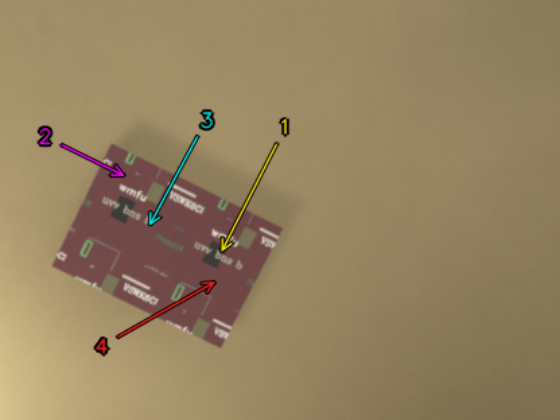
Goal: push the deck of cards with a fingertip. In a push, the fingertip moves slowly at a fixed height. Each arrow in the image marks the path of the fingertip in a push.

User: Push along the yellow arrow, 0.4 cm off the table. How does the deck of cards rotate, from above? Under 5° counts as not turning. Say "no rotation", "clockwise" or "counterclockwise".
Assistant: clockwise
